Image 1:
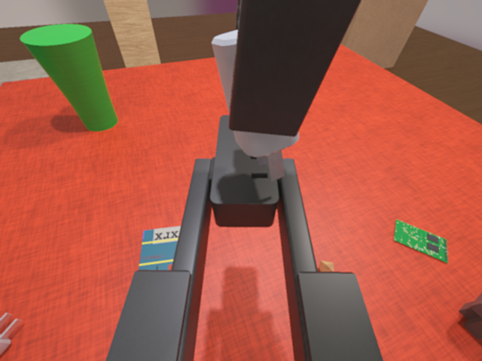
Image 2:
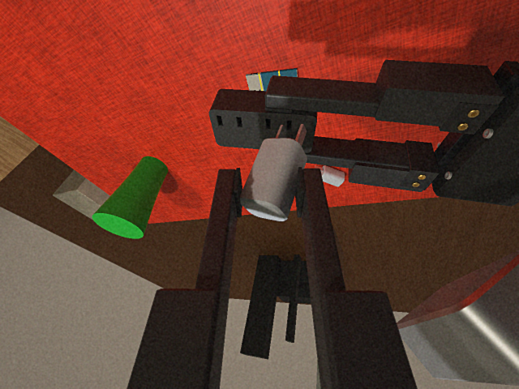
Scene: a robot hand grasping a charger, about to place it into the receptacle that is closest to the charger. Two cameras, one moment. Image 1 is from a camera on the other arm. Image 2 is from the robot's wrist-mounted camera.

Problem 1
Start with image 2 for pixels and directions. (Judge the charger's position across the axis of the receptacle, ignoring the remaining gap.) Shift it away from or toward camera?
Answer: Away
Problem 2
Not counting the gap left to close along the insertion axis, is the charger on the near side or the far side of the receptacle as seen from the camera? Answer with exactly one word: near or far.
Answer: near
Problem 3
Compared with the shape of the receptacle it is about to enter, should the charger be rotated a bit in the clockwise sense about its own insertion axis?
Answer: Yes
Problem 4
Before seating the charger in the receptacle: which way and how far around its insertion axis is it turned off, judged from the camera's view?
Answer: counterclockwise 21.9°
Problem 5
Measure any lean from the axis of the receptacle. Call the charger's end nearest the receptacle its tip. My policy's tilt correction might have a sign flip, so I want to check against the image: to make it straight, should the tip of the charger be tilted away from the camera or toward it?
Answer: The tip should be tilted away from the camera.
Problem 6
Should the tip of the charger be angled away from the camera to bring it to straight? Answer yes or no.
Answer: yes
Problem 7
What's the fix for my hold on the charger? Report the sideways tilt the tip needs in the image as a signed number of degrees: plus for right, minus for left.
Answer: -11.0°
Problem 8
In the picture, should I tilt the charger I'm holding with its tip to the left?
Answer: Yes
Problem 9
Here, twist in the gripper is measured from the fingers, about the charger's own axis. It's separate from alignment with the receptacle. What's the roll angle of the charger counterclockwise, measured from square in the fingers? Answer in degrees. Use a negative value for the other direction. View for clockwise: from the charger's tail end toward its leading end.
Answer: 25.3
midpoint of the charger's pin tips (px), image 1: [270, 170]
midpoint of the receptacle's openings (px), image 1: [258, 165]
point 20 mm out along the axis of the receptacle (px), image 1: [261, 134]
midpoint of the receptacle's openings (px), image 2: [278, 125]
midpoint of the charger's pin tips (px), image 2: [293, 127]
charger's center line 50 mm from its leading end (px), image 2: [264, 204]
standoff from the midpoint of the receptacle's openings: 6.9 mm
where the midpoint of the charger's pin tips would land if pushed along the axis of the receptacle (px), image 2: [294, 119]
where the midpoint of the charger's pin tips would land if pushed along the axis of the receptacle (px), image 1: [269, 180]
